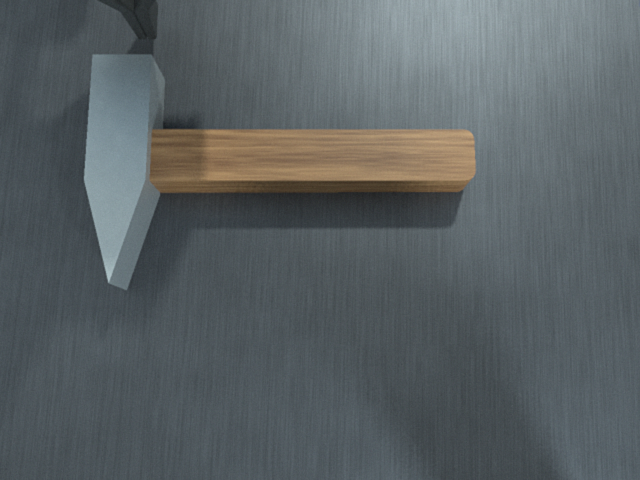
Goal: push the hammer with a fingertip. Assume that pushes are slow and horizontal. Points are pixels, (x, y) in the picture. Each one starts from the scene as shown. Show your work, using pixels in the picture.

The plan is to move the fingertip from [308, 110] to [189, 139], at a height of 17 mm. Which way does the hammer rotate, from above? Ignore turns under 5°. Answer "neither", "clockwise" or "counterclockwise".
Center of mass: [141, 153]
The line of the push goes through the center of mass.
The fingertip meets that side 75° from head-on, so it slides along it, and the force ends up left of the center of mass.
That turns it clockwise.
Answer: clockwise

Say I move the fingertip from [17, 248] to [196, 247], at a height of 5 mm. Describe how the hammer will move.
Center of mass: [141, 153]
Looking along the push, its line passes 46 mm right of the center of mass.
Pushing on the right turns it counterclockwise.
Answer: It slides, and turns counterclockwise by about 40° (seen from above).

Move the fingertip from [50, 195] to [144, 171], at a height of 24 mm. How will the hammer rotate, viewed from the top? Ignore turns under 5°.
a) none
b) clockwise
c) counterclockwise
Center of mass: [141, 153]
Looking along the push, its line passes 13 mm right of the center of mass.
Pushing on the right turns it counterclockwise.
Answer: c

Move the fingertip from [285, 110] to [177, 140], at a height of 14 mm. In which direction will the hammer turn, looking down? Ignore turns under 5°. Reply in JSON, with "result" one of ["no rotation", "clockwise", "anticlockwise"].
Center of mass: [141, 153]
Looking along the push, its line passes 1 mm right of the center of mass.
The fingertip meets that side 74° from head-on, so it slides along it, and the force ends up left of the center of mass.
That turns it clockwise.
Answer: {"result": "clockwise"}

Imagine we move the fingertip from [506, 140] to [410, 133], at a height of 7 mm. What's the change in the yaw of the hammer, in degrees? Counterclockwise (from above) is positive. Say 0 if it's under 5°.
Center of mass: [141, 153]
Looking along the push, its line passes 24 mm right of the center of mass.
The fingertip meets that side 44° from head-on, so it slides along it, and the force ends up near the center of mass.
Answer: 0

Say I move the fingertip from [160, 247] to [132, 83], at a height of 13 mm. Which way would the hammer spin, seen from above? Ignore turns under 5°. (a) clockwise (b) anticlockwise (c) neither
Center of mass: [141, 153]
Looking along the push, its line passes 1 mm right of the center of mass.
The fingertip meets that side 62° from head-on, so it slides along it, and the force ends up right of the center of mass.
That turns it counterclockwise.
Answer: b

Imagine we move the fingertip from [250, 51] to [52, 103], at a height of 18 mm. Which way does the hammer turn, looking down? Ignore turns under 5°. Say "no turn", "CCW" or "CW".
Center of mass: [141, 153]
Looking along the push, its line passes 36 mm right of the center of mass.
Pushing on the right turns it counterclockwise.
Answer: CCW

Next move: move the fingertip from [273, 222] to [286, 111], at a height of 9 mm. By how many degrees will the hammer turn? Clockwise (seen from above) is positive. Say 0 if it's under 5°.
Center of mass: [141, 153]
Looking along the push, its line passes 69 mm right of the center of mass.
Pushing on the right turns it counterclockwise.
Answer: -34
